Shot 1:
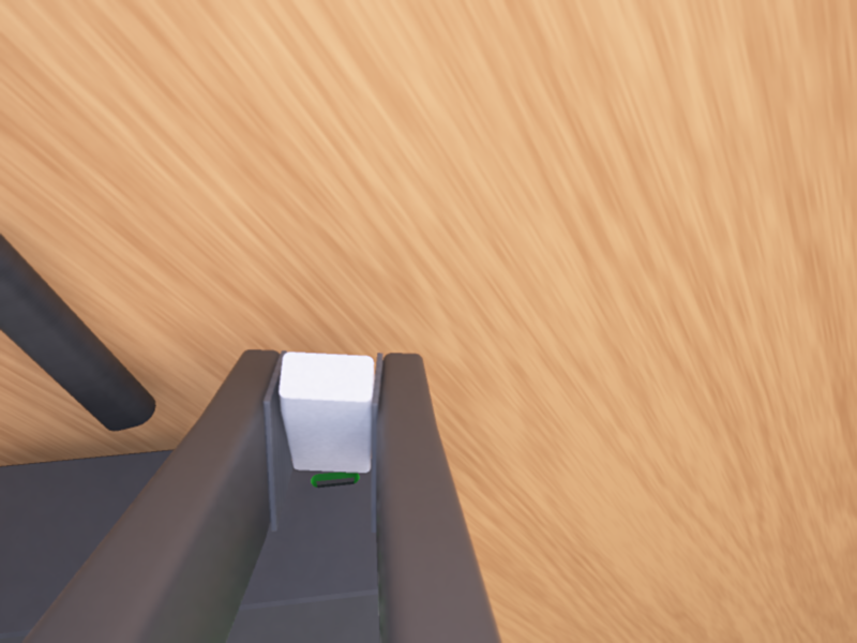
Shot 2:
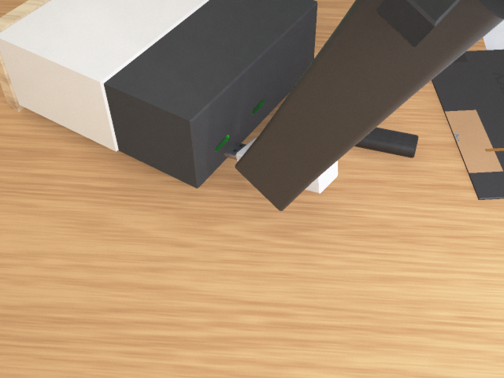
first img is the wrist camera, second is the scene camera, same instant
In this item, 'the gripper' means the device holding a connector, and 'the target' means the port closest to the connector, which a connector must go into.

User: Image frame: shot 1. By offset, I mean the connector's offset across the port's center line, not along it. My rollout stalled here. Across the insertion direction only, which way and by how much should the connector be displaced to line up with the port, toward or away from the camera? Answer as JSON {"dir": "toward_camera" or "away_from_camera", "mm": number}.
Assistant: {"dir": "toward_camera", "mm": 0.9}

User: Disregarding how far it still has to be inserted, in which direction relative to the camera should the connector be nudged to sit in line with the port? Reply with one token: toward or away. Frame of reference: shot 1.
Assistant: toward

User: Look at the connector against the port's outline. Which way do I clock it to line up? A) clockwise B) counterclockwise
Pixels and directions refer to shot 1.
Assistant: B

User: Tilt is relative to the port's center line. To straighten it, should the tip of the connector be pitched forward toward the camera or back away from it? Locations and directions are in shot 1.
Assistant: The tip should be pitched forward toward the camera.
